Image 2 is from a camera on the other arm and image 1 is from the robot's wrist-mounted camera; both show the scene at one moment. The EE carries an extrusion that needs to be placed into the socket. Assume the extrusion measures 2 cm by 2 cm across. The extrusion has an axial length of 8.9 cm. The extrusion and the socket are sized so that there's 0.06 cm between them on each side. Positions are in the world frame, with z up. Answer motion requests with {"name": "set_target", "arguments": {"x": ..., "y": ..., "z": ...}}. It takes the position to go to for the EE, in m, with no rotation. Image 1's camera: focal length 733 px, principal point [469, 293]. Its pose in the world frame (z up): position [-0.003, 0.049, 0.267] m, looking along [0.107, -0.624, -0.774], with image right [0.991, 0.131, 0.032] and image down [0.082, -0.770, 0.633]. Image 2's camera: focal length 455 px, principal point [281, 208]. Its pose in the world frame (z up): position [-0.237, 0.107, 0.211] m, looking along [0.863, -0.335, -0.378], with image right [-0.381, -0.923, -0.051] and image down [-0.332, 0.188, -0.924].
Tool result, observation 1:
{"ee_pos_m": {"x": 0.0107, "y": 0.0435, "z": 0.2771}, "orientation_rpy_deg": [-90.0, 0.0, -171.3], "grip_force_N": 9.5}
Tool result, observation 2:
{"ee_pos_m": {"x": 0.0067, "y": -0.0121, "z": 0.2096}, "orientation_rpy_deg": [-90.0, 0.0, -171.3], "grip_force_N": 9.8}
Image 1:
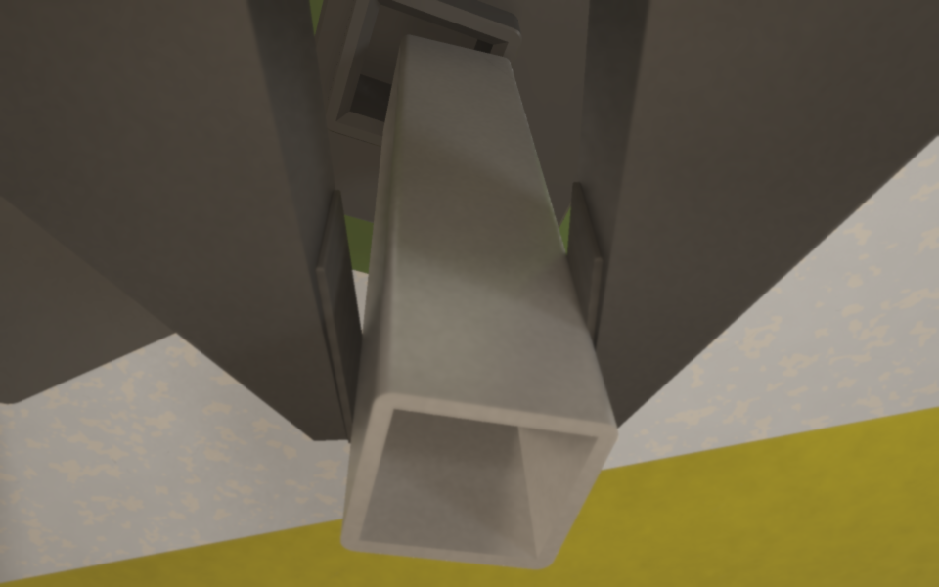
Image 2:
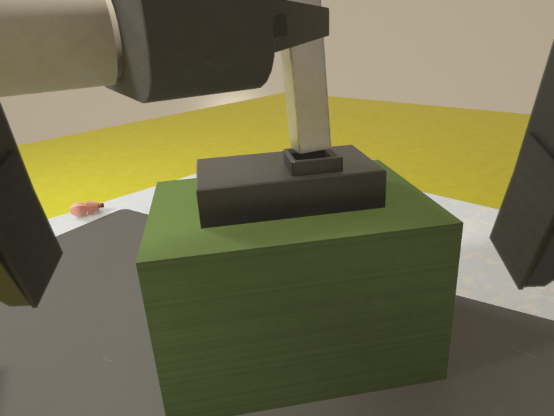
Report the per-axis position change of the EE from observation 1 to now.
{"x": -0.0040, "y": -0.0556, "z": -0.0675}

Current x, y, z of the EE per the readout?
{"x": 0.0067, "y": -0.0121, "z": 0.2096}

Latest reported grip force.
9.8 N
